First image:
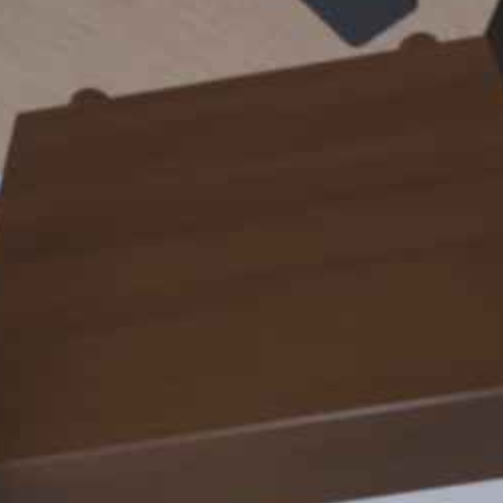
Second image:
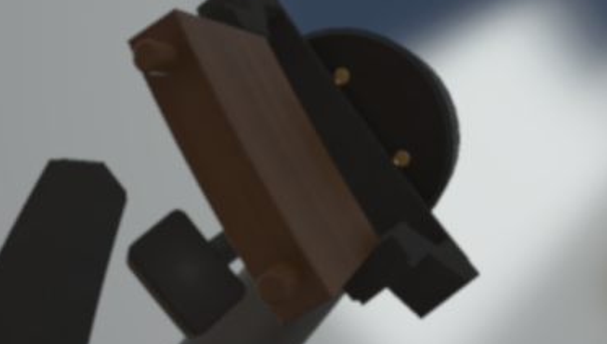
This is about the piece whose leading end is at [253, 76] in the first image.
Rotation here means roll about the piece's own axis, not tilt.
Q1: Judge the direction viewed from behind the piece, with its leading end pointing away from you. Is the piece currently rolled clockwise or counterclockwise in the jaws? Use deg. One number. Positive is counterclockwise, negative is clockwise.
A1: 7
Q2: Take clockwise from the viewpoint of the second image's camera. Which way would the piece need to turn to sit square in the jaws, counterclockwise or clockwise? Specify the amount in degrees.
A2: Counterclockwise, 7°
